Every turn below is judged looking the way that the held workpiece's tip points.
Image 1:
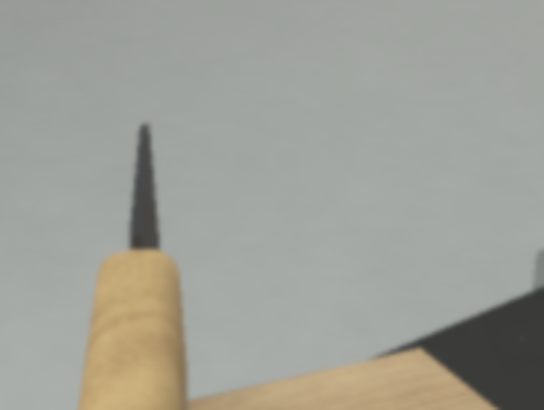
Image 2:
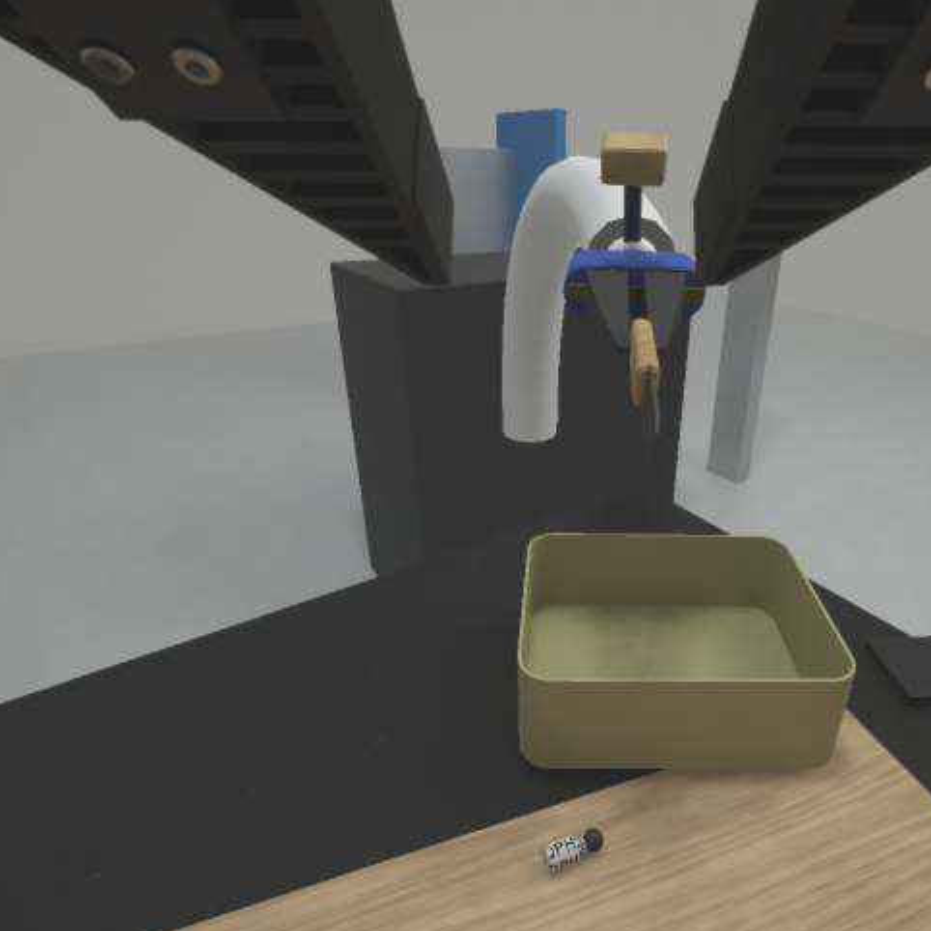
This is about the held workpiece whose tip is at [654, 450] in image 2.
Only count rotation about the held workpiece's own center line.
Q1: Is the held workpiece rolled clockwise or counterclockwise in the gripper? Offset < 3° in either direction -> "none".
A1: Counterclockwise
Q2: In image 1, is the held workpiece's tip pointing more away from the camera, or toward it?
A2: Away
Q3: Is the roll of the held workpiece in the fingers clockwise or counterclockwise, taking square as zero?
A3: Counterclockwise
